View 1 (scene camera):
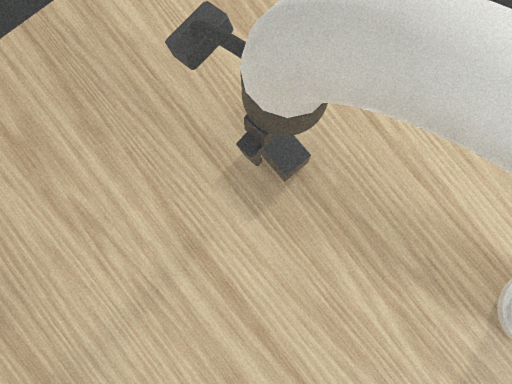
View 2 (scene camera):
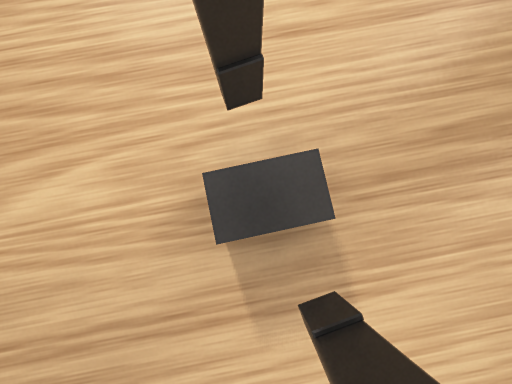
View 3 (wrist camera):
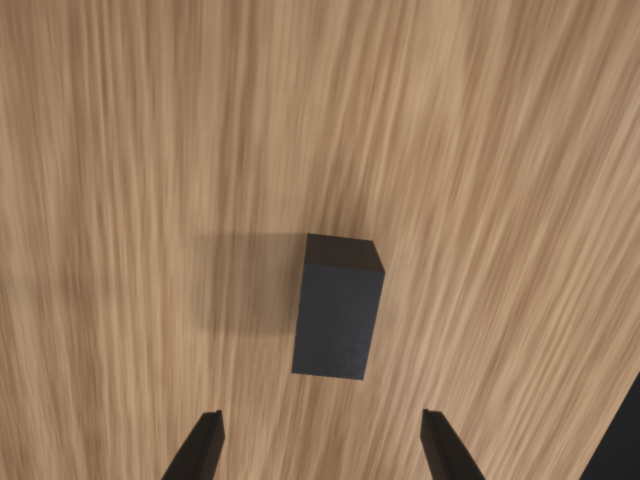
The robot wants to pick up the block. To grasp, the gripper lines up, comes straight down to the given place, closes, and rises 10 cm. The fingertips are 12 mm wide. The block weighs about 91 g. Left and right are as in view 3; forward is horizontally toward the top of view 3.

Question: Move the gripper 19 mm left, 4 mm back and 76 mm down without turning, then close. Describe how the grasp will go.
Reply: A finger hits the block on the way in.

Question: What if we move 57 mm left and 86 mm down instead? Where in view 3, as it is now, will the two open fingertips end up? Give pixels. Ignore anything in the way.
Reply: [160, 296] and [278, 296]
